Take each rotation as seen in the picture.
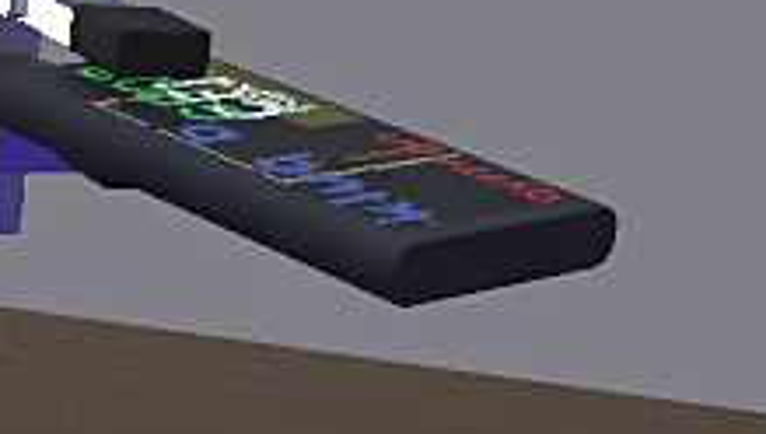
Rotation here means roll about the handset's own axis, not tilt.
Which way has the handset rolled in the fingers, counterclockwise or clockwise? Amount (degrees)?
counterclockwise, 3.8°
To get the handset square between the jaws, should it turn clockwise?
yes
